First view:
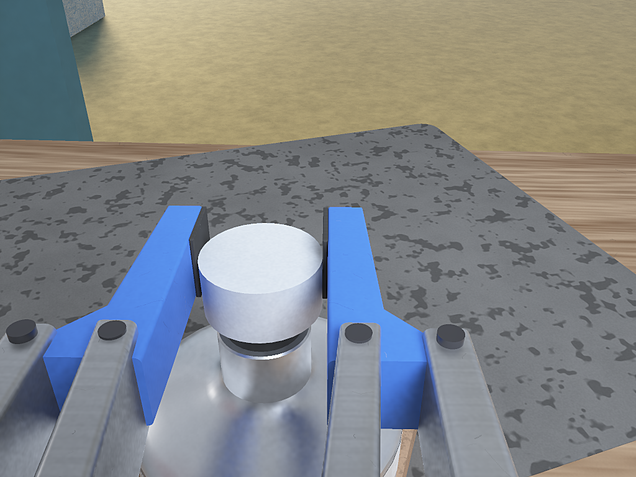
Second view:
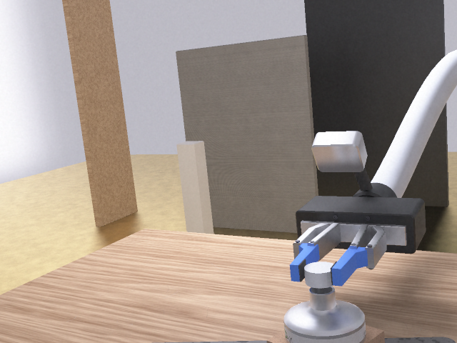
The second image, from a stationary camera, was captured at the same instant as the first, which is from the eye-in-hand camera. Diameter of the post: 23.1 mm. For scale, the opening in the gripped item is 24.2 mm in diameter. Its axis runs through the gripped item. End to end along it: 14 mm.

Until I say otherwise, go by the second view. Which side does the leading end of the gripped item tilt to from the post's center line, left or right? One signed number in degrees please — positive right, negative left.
0
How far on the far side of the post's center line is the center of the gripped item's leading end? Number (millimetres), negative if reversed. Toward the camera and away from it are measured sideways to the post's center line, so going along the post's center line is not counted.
0.2
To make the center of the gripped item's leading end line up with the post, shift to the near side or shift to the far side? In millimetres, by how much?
0.2 mm to the near side
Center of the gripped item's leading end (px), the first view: (263, 303)
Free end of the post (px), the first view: (264, 324)
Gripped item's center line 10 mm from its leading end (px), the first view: (261, 269)
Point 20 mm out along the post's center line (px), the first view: (259, 257)
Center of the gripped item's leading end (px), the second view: (321, 282)
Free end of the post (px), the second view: (321, 289)
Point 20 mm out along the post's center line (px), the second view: (320, 268)
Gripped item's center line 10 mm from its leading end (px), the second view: (320, 271)
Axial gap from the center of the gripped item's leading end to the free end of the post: 6.8 mm
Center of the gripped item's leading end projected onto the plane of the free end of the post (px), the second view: (321, 289)
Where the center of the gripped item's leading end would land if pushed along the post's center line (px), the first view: (265, 325)
